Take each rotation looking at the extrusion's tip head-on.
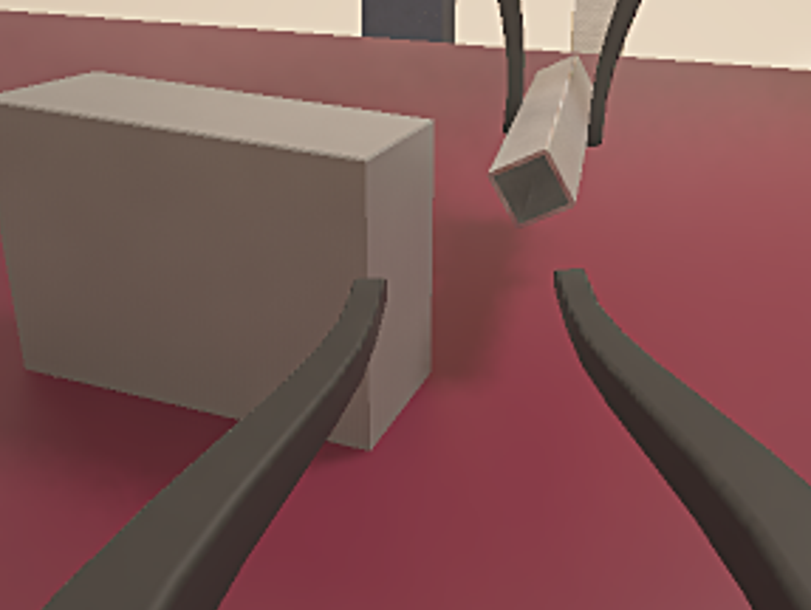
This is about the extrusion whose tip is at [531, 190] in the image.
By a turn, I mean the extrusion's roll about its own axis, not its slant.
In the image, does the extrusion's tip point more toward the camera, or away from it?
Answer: Toward
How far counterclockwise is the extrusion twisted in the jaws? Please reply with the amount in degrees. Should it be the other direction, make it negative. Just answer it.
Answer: 30
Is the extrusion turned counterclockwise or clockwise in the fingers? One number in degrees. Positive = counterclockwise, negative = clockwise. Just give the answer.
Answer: 30
